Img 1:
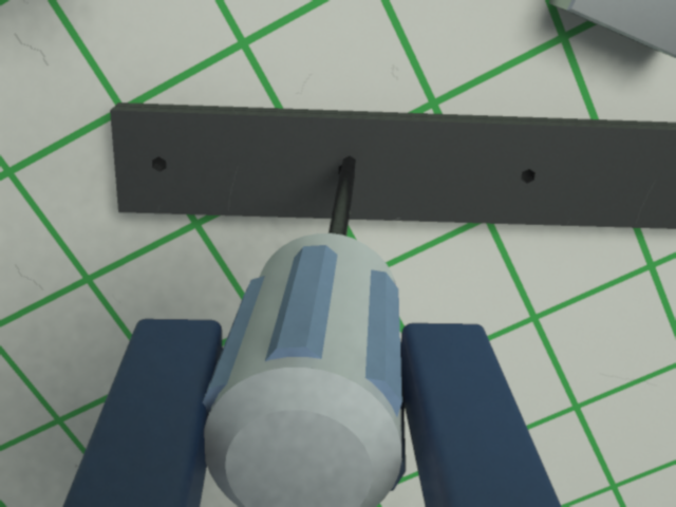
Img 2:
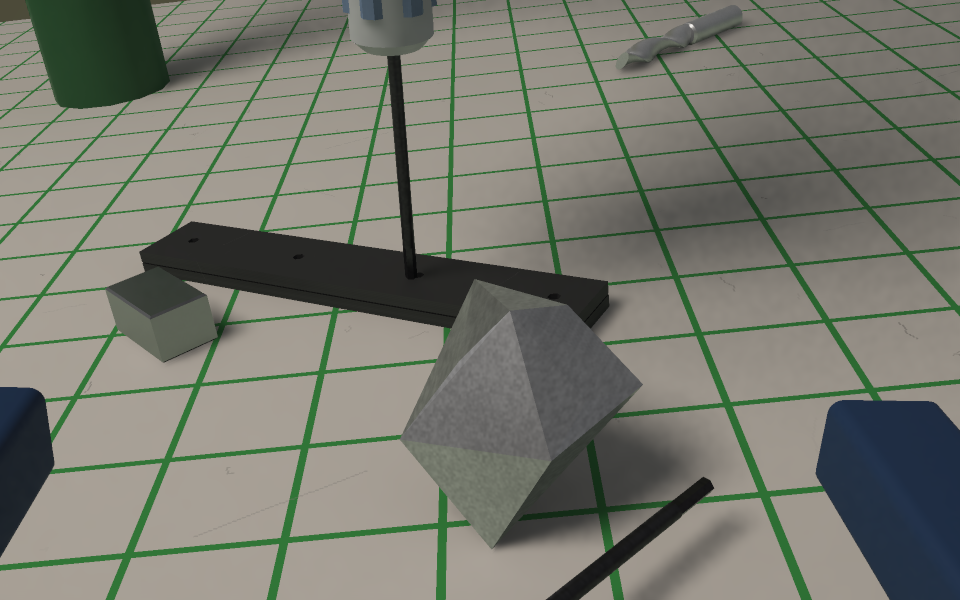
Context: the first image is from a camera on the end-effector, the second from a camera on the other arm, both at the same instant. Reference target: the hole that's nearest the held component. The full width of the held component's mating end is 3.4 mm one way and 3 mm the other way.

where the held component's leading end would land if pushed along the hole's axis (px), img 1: (349, 162)
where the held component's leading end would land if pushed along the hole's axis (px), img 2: (411, 278)

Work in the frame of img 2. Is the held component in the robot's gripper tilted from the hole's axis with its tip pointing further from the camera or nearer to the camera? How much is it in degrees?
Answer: 3.1° further

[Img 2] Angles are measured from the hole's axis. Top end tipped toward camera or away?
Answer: toward
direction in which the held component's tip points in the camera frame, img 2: [0.04, 0.86, 0.51]
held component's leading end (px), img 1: (349, 162)
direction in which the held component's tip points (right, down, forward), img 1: [0.06, -0.40, 0.91]
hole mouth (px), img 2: (417, 275)
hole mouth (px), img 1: (345, 170)
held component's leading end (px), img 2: (411, 277)
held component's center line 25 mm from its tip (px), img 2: (405, 197)

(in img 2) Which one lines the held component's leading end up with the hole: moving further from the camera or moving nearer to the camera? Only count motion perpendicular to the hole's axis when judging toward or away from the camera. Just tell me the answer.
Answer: further

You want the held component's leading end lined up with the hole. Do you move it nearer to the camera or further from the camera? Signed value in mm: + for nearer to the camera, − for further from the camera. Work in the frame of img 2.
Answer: -1.2
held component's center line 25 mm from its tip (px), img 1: (343, 198)

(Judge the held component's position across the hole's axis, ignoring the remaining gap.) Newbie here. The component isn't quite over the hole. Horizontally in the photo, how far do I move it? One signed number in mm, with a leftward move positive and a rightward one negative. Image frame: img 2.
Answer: -1.9 mm

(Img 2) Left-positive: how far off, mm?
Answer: 1.9 mm
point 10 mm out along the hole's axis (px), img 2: (412, 243)

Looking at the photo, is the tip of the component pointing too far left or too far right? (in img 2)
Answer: It's pointing too far left.

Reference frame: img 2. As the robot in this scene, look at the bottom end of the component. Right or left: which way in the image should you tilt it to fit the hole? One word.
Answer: right
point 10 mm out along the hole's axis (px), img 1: (346, 184)
